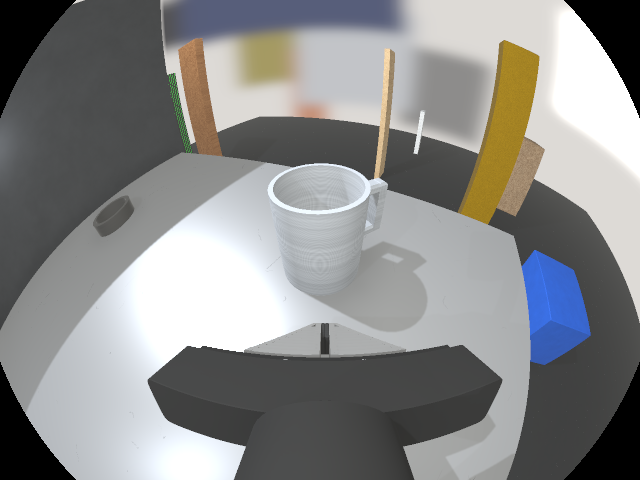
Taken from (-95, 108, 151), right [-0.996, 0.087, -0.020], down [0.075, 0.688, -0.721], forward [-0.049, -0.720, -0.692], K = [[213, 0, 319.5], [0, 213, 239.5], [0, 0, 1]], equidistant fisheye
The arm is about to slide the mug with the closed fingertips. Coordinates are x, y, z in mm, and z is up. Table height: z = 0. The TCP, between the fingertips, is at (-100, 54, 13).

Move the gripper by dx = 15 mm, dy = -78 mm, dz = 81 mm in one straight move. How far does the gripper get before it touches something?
About 49 mm
